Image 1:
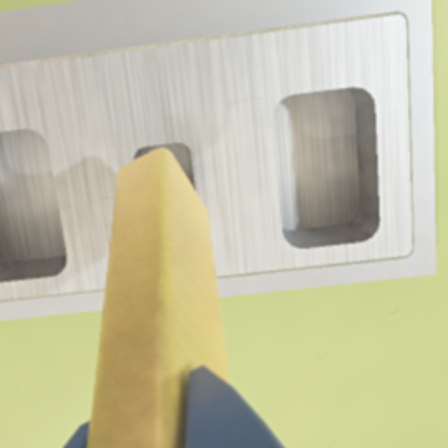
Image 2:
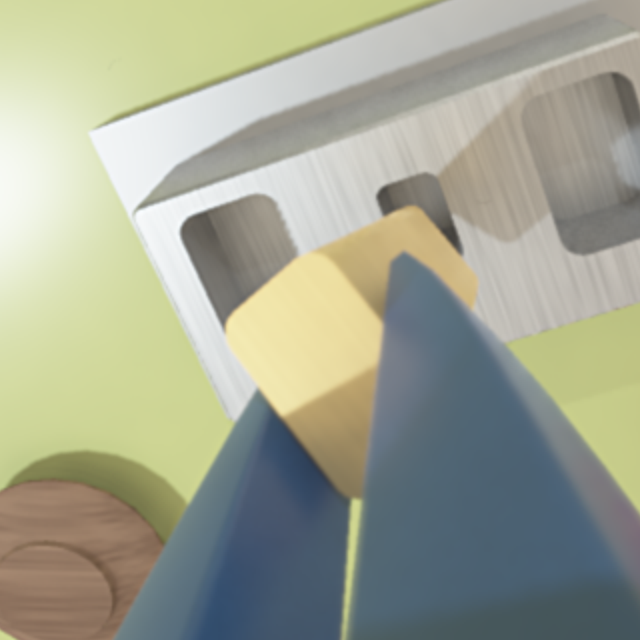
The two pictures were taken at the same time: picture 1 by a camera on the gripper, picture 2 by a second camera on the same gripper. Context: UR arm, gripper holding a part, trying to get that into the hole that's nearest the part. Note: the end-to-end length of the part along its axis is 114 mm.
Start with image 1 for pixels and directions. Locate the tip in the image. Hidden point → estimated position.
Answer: x=163, y=195
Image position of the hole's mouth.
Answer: x=166, y=189
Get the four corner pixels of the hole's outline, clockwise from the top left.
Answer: x=131, y=148, x=189, y=140, x=200, y=230, x=144, y=236
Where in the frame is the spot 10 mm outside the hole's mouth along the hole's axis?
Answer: x=165, y=195
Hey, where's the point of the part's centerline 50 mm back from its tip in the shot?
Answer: x=165, y=295
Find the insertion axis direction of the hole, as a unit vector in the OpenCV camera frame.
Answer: [0.04, -0.27, 0.96]
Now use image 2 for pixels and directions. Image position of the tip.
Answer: x=423, y=263
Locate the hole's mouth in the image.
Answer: x=420, y=224
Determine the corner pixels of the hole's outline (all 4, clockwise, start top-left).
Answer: x=371, y=189, x=434, y=168, x=467, y=259, x=407, y=278
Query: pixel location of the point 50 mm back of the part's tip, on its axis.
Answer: x=399, y=293
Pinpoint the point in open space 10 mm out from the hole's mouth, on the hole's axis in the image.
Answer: x=420, y=237
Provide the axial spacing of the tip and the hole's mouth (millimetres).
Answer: 22.6 mm
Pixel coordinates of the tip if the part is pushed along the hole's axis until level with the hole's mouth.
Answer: x=422, y=230
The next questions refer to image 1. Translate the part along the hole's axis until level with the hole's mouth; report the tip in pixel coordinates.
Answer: x=166, y=183
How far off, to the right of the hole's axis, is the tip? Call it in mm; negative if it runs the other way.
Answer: 0.0
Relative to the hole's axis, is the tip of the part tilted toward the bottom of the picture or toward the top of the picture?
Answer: Up
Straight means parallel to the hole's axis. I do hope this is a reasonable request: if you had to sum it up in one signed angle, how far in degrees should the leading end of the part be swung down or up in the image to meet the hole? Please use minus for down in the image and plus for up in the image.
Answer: -19°
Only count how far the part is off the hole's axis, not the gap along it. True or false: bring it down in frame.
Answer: True
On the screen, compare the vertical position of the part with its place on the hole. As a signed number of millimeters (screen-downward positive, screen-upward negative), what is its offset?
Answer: -2.2 mm
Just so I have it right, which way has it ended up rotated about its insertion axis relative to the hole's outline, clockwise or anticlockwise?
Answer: Anticlockwise
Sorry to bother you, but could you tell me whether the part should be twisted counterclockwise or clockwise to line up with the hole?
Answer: Clockwise
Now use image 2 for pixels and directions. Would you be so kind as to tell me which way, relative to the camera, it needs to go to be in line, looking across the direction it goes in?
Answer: Toward the camera
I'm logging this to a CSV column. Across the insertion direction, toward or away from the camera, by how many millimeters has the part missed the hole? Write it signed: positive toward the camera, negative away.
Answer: -2.1
